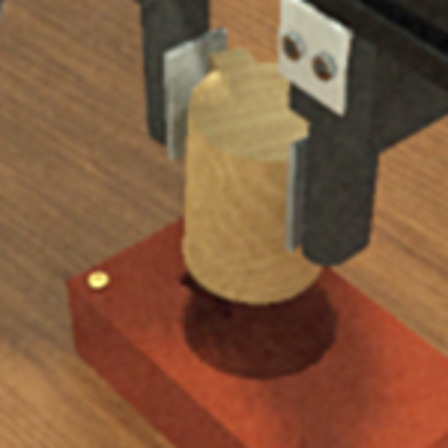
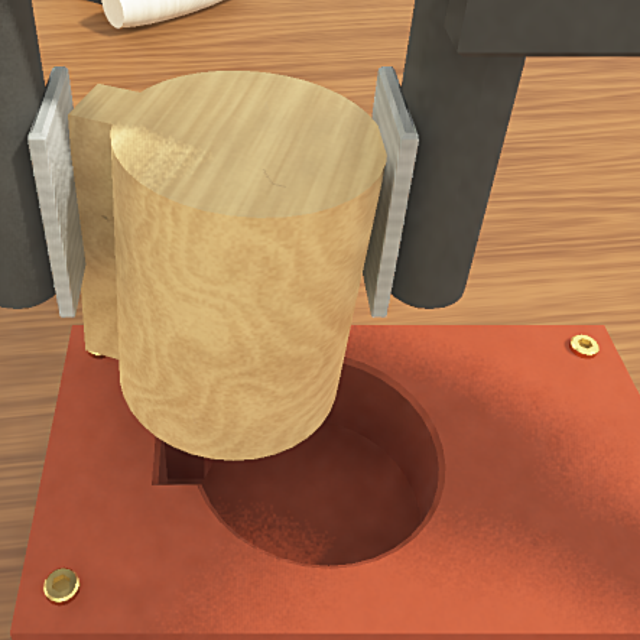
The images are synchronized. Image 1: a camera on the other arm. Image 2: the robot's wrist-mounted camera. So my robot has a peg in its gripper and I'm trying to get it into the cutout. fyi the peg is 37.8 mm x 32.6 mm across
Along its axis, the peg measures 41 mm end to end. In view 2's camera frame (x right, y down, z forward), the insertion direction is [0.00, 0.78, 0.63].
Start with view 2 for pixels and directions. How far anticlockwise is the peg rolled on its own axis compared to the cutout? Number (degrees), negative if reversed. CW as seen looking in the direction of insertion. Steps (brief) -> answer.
Across its lower end, its midline runs from [112, 335] to [352, 403]
Matched to the cutout, that would run from [102, 363] to [353, 372]
So it's rolled about 18° clockwise
Answer: -18
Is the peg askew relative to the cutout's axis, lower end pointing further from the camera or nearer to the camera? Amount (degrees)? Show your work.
Lower end at [228, 368]
30 mm back along its center line: [242, 208]
If it were straight, that would be at [229, 210]
The difference has a component of 3.8 px further from the camera
At about 4.89 px/mm, that's 3.8 / 4.89 = 0.8 mm
Its upper end leans asin(0.8 / 30) = 2° that way, so its lower end points nearer to the camera
Answer: 2° nearer
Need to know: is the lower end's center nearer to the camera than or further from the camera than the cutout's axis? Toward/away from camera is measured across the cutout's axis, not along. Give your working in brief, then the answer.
View 2: lower end at [228, 368], cutout at [316, 446]
View 1: lower end at [253, 252], cutout at [259, 320]
Let g be the gap along the axis, d the offset away from view 2's camera, and s the offset to the right in view 2
s ≈ -13.6 mm
In view 2 it looks 9.2 mm out along the axis: 0.59 g + 0.81 d + 0.08 s = 9.2
In view 1 it looks -1.8 mm across the axis (right is positive): 0.8 d + 0.6 s = -1.8
Solving: g = 6.5 mm, d = 8.0 mm
Answer: further
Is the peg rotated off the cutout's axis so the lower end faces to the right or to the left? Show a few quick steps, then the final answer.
Lower end at [228, 368]
30 mm back along its center line: [242, 208]
If it were straight, that would be at [229, 210]
The difference has a component of 12.5 px to the right
At about 7.89 px/mm, that's 12.5 / 7.89 = 1.6 mm
Its upper end leans asin(1.6 / 30) = 3° that way, so its lower end points to the left
Answer: left
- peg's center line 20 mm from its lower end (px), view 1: [259, 186]
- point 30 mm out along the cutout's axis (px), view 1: [262, 221]
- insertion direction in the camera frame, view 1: [0.00, 0.63, 0.78]
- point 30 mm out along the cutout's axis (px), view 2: [334, 300]
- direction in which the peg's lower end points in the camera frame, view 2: [-0.05, 0.79, 0.61]
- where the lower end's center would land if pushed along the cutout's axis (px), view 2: [228, 397]
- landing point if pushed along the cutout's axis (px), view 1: [253, 273]
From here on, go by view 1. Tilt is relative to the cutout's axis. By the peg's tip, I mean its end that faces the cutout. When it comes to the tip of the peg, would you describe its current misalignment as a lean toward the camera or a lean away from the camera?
Away
